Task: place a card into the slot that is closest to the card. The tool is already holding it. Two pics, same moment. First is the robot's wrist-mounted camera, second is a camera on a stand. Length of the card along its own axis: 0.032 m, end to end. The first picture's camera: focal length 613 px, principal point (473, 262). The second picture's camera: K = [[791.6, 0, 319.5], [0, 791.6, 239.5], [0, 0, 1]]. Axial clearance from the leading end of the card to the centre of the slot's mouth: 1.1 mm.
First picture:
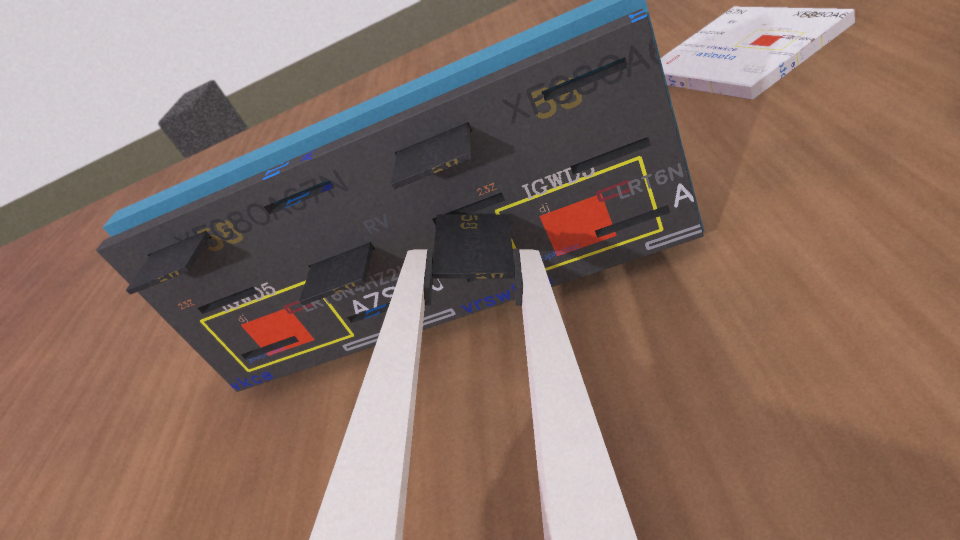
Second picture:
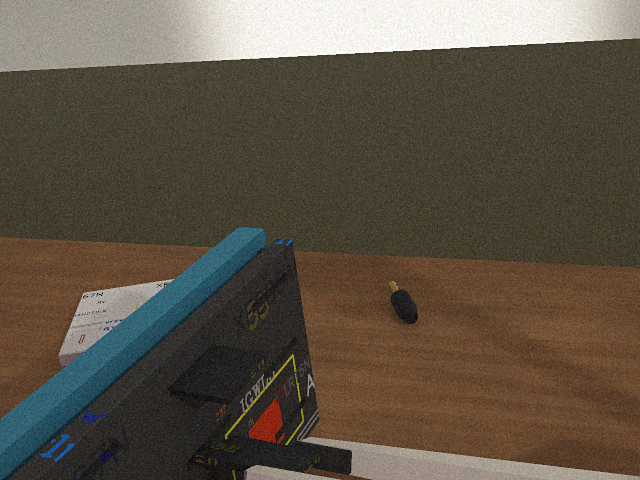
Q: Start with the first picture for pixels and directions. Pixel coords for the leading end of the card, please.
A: (472, 216)
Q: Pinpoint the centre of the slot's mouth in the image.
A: (468, 209)
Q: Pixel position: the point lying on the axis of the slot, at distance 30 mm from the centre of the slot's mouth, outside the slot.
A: (468, 263)
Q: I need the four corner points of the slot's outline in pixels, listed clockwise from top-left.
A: (431, 218), (501, 192), (505, 200), (436, 226)
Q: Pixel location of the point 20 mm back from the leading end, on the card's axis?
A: (473, 251)
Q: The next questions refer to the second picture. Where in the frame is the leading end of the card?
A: (215, 447)
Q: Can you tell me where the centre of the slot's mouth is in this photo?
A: (209, 441)
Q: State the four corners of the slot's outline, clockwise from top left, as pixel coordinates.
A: (229, 412), (231, 421), (188, 472), (186, 463)
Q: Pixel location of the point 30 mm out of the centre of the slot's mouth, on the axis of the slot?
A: (295, 459)
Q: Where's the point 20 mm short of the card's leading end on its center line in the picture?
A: (271, 459)
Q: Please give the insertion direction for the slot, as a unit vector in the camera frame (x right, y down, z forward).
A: [-0.90, -0.07, 0.43]
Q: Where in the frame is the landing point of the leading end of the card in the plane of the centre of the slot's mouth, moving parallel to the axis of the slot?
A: (212, 446)
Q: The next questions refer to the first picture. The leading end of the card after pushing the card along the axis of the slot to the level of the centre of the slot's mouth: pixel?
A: (472, 215)
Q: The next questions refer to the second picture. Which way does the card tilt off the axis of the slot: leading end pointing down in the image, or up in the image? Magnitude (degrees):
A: 0.0 deg
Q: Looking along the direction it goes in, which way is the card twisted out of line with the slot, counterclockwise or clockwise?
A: It's twisted 23.6° clockwise out of line.
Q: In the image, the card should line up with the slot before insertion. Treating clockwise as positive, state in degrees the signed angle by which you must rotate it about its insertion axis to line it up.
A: -23.6°
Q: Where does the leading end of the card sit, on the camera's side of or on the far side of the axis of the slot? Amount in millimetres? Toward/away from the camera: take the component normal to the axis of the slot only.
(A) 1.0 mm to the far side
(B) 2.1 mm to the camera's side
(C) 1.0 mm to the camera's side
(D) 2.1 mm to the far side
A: D
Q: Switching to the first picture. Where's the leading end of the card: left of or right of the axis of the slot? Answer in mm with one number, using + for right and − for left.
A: 1.5
